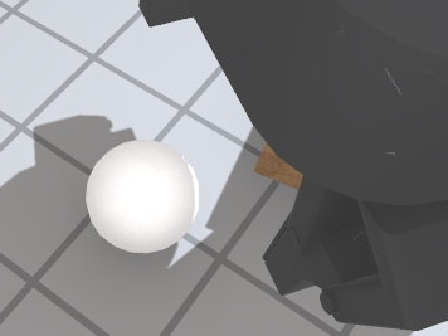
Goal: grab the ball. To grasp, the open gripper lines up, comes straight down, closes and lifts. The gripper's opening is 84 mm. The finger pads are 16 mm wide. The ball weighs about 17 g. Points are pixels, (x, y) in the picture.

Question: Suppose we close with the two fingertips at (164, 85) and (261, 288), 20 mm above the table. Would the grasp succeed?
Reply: No.
